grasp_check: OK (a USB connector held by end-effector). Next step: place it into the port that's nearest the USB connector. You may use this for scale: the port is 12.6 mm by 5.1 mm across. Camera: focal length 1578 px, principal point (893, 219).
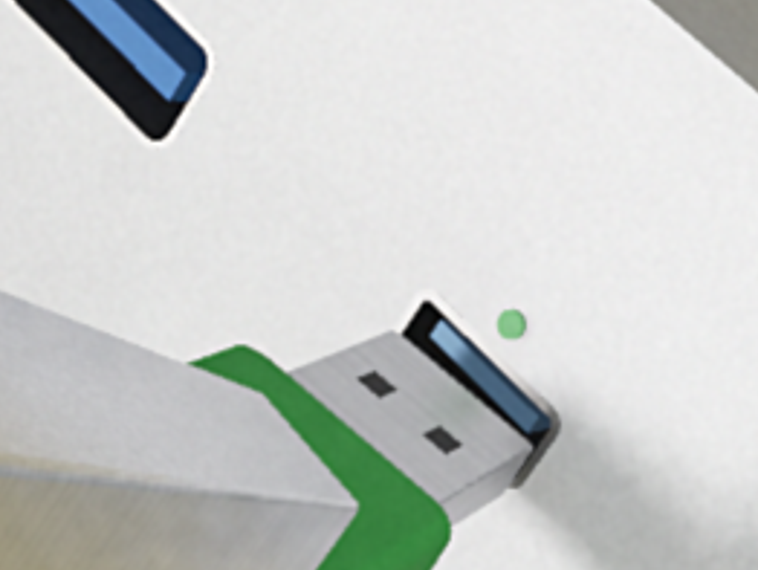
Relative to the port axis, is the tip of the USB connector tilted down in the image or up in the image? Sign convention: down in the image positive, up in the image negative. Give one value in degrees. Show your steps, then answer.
Tip at (448, 411)
10 mm back along its center line: (347, 463)
If it were straight, that would be at (339, 431)
The difference has a component of 32.5 px down in the image
At about 17.55 px/mm, that's 32.5 / 17.55 = 1.9 mm
Its rear end leans asin(1.9 / 10) = 11° that way, so its tip points up in the image
Final answer: -11

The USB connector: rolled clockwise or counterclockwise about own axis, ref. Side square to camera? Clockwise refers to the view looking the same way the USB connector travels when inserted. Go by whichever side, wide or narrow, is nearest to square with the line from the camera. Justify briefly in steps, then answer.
Across its tip, its midline runs from (378, 352) to (519, 471)
Square to the camera, that would run from (404, 327) to (492, 495)
So it's rolled about 27° counterclockwise
Final answer: counterclockwise
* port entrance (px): (469, 387)
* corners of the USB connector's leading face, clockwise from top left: (393, 326), (535, 445), (502, 497), (363, 378)
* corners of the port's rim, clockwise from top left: (426, 294), (555, 422), (512, 482), (386, 354)
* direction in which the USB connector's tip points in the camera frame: [0.31, -0.18, 0.93]
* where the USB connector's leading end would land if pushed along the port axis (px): (470, 407)
